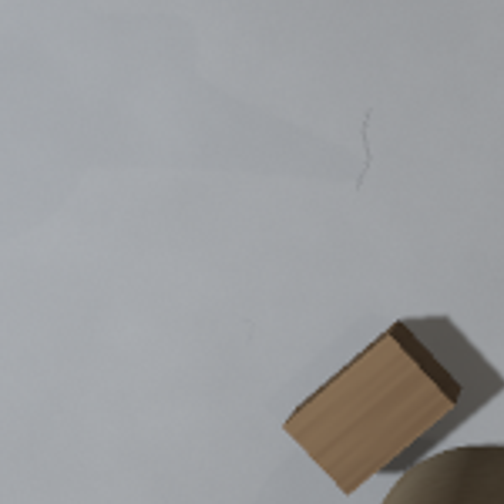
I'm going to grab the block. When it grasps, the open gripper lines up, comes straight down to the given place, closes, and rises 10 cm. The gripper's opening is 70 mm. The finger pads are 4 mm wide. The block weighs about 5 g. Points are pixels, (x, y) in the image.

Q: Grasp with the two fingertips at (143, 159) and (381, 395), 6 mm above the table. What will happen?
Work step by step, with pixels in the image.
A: Way in: a finger hits the block at (382, 401).
Answer: A finger hits the block on the way in.
